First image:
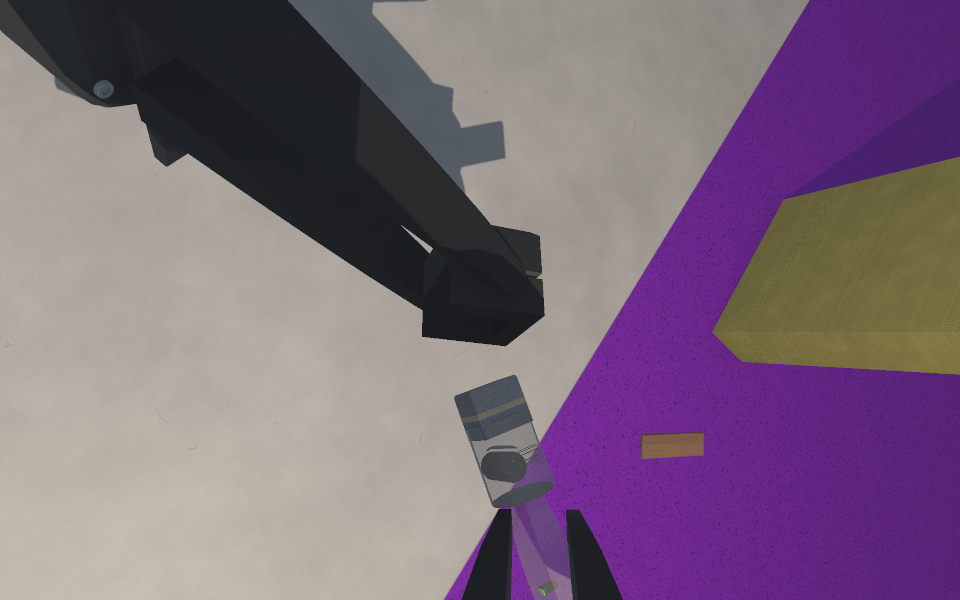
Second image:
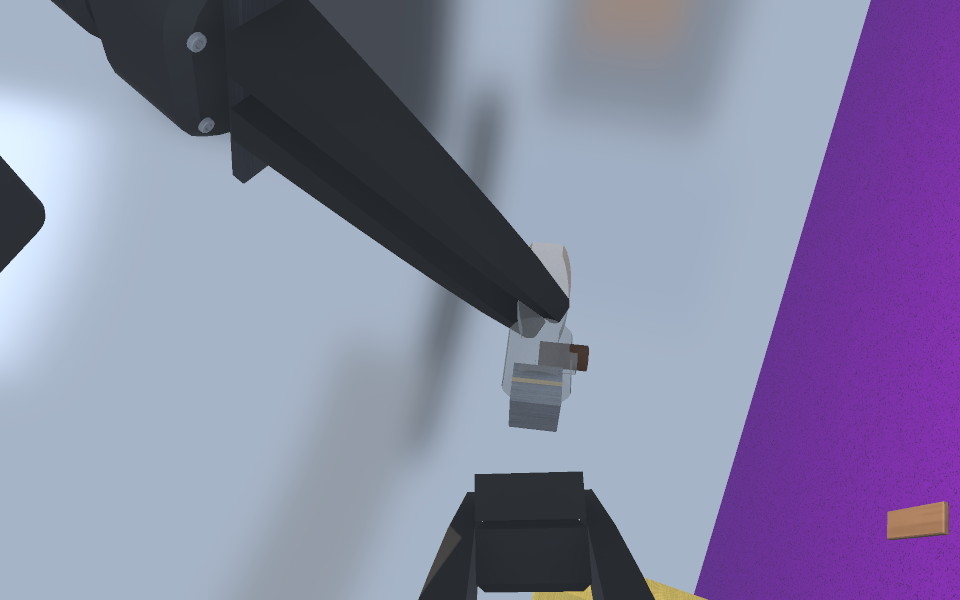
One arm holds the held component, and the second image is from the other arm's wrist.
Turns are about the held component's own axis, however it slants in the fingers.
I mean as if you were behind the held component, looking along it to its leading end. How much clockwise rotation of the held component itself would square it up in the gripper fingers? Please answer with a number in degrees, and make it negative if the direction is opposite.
-26

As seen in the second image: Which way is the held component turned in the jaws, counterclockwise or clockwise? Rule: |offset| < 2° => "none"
Counterclockwise
